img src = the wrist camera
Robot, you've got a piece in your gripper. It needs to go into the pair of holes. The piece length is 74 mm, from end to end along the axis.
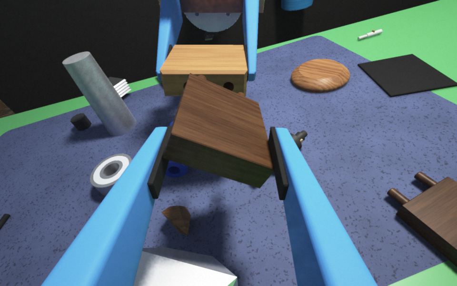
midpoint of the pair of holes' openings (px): (208, 87)
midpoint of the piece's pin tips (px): (221, 88)
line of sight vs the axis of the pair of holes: 26 degrees
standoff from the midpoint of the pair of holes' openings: 10.1 mm
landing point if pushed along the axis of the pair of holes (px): (221, 81)

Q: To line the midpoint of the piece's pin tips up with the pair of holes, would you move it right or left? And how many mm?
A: left, 8.9 mm

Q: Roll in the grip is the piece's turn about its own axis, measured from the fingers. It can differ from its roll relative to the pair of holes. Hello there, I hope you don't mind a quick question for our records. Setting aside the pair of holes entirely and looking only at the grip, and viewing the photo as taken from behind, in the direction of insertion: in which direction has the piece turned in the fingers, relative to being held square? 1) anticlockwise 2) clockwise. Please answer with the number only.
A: 2

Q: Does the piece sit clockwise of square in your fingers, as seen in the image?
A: Yes

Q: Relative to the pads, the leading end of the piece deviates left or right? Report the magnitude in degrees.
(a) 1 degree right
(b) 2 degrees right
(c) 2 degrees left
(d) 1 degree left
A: c

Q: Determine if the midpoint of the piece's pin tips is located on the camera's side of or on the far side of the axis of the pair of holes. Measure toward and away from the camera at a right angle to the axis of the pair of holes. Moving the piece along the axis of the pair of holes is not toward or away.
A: camera's side

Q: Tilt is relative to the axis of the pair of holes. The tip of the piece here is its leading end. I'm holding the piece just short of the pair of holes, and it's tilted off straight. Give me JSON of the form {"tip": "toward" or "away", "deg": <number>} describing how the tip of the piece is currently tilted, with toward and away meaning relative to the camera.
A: {"tip": "away", "deg": 2}

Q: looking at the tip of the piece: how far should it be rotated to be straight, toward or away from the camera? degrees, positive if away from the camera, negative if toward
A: -2°

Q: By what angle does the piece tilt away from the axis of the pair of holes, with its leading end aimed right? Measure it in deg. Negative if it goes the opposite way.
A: -1

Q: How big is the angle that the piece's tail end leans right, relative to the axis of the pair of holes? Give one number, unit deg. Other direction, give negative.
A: 1

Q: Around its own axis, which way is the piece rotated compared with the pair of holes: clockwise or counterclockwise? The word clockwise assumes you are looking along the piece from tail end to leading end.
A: clockwise
